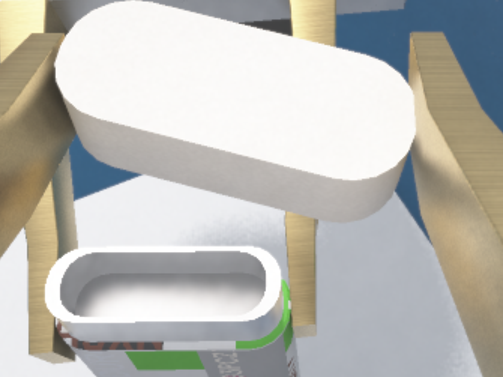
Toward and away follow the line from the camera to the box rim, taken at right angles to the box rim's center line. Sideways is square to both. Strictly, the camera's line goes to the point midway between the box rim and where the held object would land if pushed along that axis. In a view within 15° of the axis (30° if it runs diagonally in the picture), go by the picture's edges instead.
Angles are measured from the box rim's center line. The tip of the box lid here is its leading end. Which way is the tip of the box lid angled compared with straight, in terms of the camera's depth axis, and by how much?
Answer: Away from the camera, 5°
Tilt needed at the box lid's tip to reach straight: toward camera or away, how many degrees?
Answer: Toward, 5°
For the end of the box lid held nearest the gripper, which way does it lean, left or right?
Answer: right
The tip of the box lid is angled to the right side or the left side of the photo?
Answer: It is angled to the left side.
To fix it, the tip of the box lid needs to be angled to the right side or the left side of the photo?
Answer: It needs to be angled to the right side.
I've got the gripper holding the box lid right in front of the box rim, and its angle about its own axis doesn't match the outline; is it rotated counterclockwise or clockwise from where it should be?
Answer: It's rotated 14° clockwise from where it should be.
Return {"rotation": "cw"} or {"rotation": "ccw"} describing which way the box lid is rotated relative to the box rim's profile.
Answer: {"rotation": "cw"}
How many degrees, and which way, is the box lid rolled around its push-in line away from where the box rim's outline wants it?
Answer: 14° clockwise.
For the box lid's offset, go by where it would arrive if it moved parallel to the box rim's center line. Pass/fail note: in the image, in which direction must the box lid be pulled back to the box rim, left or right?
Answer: Left
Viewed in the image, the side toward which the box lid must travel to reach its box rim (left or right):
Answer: Left
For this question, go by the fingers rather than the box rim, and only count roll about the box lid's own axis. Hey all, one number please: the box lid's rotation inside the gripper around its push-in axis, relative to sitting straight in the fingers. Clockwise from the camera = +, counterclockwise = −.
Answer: 14°
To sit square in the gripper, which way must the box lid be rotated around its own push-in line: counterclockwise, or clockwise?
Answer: It must be rotated counterclockwise, by 14 degrees.
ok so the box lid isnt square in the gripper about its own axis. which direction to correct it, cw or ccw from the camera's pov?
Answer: ccw
